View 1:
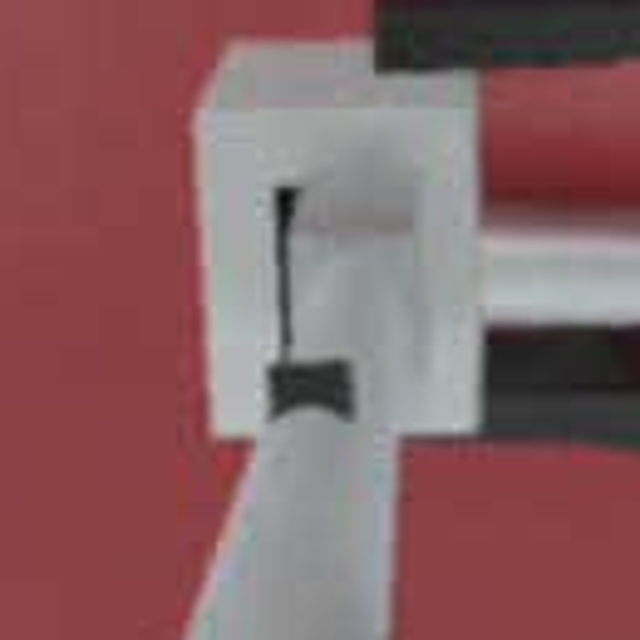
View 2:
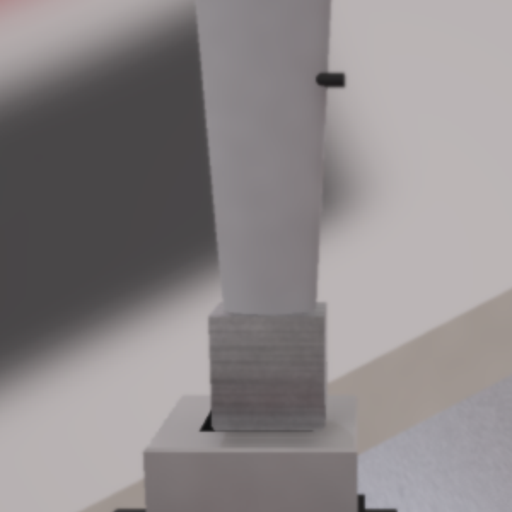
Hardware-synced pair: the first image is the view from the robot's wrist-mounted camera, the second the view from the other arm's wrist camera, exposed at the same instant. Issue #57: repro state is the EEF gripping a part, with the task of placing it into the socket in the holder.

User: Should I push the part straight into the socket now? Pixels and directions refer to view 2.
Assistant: No. Shift the part 1.8 mm left and 3.1 mm away from the camera. Then push it straight in.

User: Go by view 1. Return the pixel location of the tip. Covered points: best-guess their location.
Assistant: x=369, y=256

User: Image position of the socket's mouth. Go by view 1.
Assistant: x=338, y=276

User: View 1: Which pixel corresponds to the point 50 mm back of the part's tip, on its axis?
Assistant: x=316, y=530

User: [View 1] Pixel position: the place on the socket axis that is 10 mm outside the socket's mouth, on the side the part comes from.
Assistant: x=328, y=320

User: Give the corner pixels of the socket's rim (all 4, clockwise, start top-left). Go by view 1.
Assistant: x=272, y=184, x=395, y=182, x=402, y=366, x=282, y=368

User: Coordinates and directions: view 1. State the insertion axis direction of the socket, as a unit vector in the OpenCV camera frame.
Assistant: [0.01, -0.22, 0.98]

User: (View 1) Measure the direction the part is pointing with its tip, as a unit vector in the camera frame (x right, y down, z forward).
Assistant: [0.02, -0.22, 0.98]

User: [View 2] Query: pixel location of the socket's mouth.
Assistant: x=260, y=419

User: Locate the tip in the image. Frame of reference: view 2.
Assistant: x=272, y=419

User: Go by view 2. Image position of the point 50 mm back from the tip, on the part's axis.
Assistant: x=265, y=76

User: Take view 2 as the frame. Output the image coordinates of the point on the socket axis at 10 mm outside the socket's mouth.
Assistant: x=259, y=356

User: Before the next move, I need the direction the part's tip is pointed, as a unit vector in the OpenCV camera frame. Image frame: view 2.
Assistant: [0.00, 0.99, 0.17]

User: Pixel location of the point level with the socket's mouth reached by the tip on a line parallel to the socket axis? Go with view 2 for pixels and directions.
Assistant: x=272, y=426

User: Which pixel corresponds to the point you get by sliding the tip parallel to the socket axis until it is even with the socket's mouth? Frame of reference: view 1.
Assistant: x=370, y=252

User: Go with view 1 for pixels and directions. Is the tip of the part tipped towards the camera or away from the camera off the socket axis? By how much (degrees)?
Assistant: 0°
